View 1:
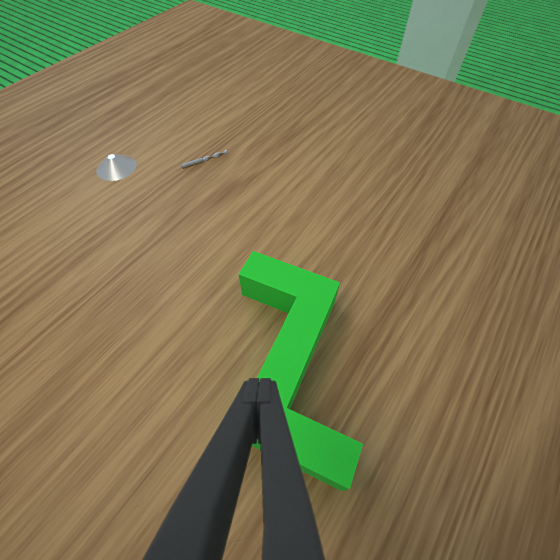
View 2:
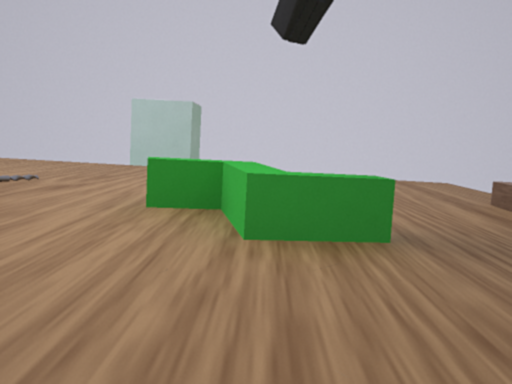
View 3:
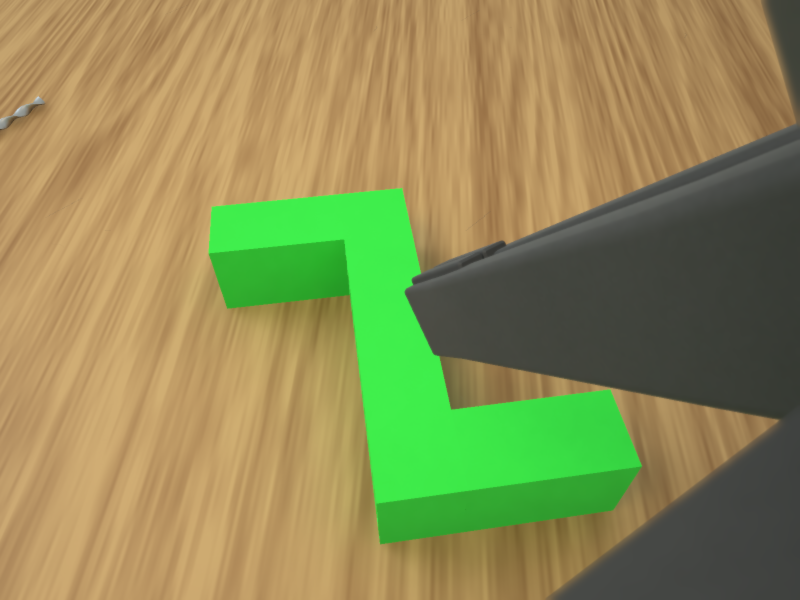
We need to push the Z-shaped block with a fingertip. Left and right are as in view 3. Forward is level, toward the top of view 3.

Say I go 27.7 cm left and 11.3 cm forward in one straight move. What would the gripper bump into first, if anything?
Nothing
